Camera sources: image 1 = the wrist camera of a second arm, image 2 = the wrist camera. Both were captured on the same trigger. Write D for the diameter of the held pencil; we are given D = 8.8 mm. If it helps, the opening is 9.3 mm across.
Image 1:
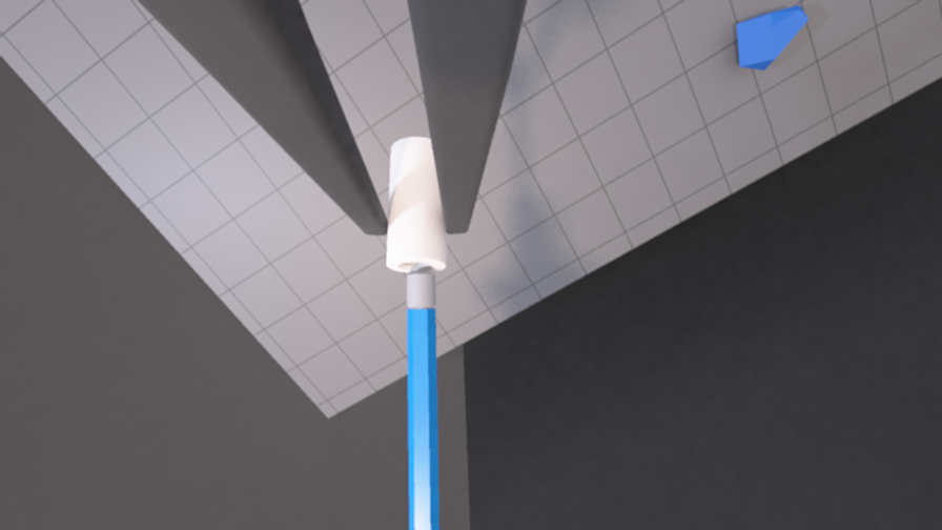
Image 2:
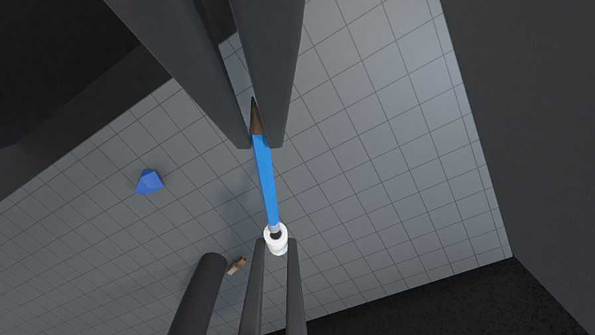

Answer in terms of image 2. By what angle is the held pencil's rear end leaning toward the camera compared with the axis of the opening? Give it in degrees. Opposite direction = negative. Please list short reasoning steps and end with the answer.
If it were straight, the held pencil would be seen about 18° from end-on
It's seen about 28° from end-on
Its rear end leans 28 - 18 = 10° away from the camera, so its leading end points toward the camera
Answer: -10

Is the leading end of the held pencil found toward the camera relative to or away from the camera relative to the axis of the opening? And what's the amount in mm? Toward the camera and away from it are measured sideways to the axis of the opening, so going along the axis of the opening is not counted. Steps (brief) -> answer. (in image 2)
Image 2: leading end at [274, 228], opening at [275, 232]
Image 1: leading end at [421, 271], opening at [416, 266]
Let g be the gap along the axis, d the offset away from image 2's camera, and s the offset to the right in image 2
s ≈ 0.1 mm
In image 2 it looks 3.3 mm out along the axis: 0.29 g + 0.96 d = 3.3
In image 1 it looks 1.4 mm out along the axis: 0.97 g + 0.21 d + 0.11 s = 1.4
Solving: g = 0.7 mm, d = 3.2 mm
Answer: Away, 3.2 mm

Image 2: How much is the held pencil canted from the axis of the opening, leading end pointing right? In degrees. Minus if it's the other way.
-3

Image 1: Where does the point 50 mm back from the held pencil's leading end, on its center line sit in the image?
[423, 436]

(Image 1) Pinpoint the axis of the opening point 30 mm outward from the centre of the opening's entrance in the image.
[414, 369]

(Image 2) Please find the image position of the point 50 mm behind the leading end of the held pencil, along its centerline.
[267, 189]

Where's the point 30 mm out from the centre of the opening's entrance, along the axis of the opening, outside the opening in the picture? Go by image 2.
[271, 219]

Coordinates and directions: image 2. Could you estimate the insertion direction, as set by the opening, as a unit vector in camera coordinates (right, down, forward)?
[0.00, 0.51, 0.86]

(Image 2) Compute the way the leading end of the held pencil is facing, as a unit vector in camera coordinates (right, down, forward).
[0.01, 0.66, 0.75]

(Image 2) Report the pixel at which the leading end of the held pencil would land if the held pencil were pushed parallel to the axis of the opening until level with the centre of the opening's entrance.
[274, 228]

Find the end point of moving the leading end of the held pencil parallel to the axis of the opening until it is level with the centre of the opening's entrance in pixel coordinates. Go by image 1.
[421, 268]
